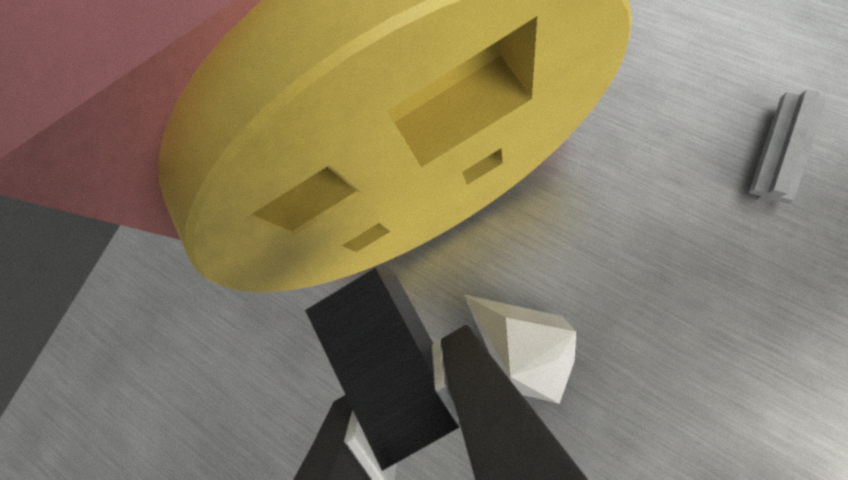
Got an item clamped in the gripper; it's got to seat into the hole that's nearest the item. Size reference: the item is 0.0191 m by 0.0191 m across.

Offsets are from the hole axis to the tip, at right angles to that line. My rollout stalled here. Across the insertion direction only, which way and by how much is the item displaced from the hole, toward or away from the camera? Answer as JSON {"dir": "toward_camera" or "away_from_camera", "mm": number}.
{"dir": "away_from_camera", "mm": 1}
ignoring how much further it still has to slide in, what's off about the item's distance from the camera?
it's too far
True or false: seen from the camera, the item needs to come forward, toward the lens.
True
